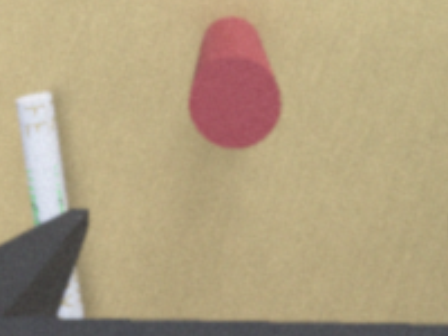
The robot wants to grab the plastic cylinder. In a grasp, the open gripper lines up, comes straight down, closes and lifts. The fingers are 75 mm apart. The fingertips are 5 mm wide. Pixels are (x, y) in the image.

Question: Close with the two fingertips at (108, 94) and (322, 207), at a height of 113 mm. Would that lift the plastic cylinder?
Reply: No
